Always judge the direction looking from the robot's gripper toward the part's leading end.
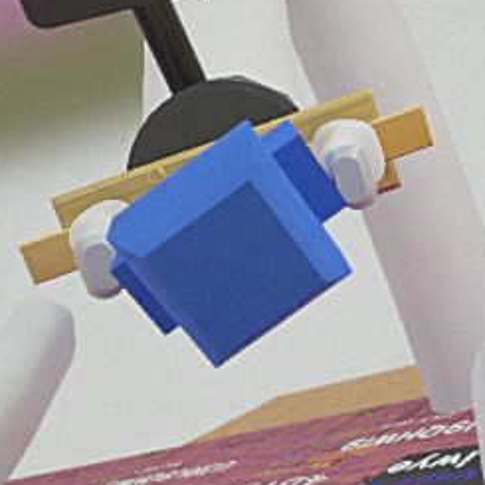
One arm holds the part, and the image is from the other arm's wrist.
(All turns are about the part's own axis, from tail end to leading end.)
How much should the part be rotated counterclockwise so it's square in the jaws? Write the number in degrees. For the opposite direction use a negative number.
17
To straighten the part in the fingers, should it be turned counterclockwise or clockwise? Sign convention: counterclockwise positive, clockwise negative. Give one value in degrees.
17
